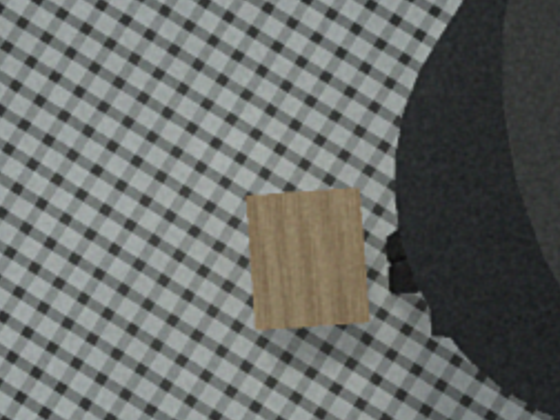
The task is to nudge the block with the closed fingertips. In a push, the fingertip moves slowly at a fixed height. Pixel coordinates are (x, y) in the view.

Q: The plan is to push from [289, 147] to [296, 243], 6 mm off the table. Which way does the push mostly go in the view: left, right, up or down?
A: down

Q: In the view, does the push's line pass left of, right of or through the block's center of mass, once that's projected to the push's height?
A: Through it

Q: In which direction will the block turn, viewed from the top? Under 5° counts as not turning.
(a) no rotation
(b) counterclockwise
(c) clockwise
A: a
